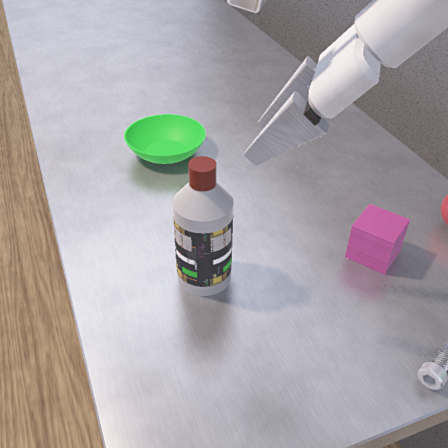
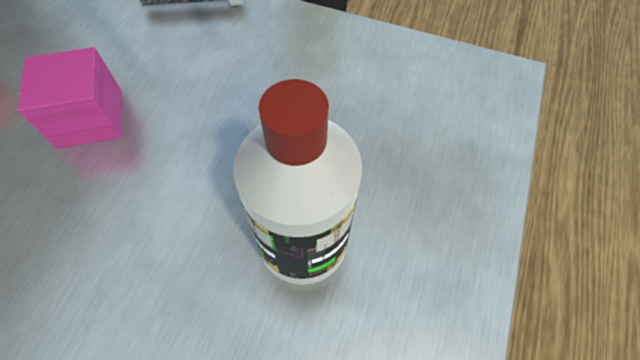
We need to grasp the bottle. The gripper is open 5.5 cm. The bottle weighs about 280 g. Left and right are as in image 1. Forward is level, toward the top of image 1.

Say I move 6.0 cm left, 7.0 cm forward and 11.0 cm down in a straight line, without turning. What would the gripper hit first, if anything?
The bottle
